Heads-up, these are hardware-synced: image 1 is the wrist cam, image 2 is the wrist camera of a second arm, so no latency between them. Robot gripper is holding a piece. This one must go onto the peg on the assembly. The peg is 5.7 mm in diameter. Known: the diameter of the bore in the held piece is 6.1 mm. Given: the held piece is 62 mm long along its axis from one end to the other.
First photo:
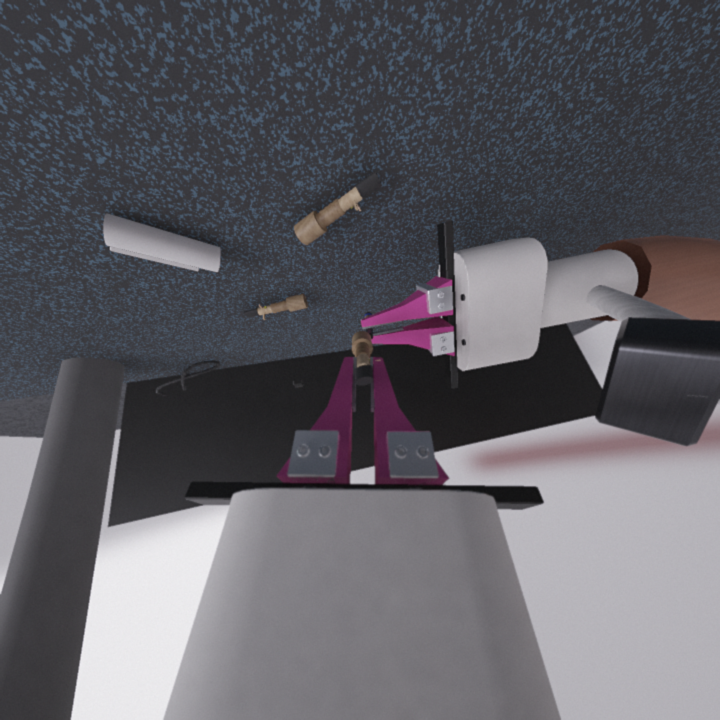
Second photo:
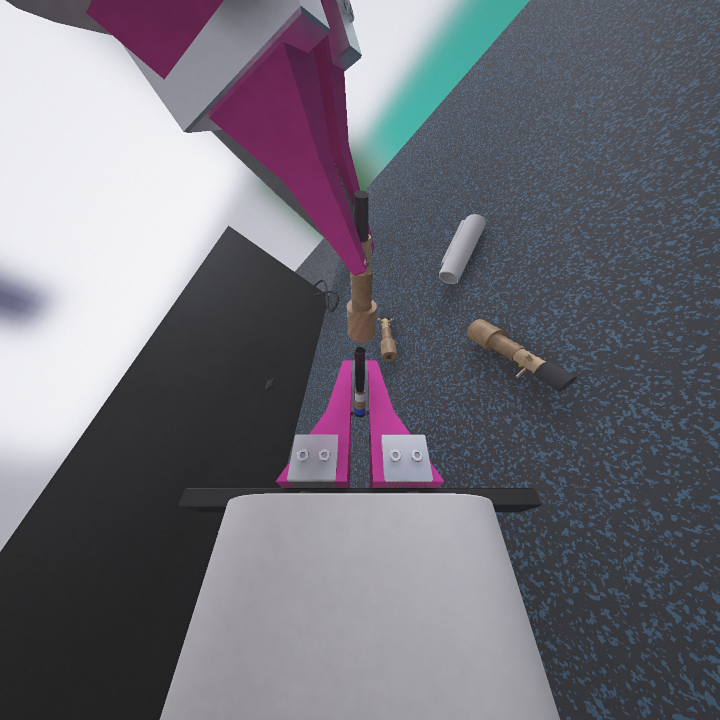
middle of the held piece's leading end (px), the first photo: (361, 339)
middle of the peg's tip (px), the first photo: (369, 336)
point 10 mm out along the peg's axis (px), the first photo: (370, 341)
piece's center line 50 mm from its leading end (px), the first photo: (363, 370)
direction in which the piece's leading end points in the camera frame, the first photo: [-0.02, -0.42, 0.91]
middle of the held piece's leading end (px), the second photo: (361, 333)
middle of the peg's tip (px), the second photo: (359, 349)
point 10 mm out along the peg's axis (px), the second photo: (359, 335)
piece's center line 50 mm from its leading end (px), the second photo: (361, 231)
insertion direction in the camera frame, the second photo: [0.00, 0.68, 0.73]
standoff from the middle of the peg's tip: 6.2 mm
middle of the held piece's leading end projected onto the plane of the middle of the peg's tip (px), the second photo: (361, 342)
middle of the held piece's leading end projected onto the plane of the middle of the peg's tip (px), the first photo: (361, 337)

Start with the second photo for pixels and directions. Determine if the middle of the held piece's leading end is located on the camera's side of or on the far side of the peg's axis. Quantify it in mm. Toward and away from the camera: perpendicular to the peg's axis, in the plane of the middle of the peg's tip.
far side, 6.1 mm

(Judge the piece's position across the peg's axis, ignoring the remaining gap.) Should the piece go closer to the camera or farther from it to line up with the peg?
Closer

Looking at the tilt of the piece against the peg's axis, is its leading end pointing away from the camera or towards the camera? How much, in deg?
away, 2 degrees

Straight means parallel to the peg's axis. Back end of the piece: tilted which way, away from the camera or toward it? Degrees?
Toward the camera, 2°

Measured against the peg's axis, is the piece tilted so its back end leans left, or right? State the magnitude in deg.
0 degrees

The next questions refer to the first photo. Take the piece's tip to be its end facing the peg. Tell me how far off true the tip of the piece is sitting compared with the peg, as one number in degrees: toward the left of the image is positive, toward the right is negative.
2°

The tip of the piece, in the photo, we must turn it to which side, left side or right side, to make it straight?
right
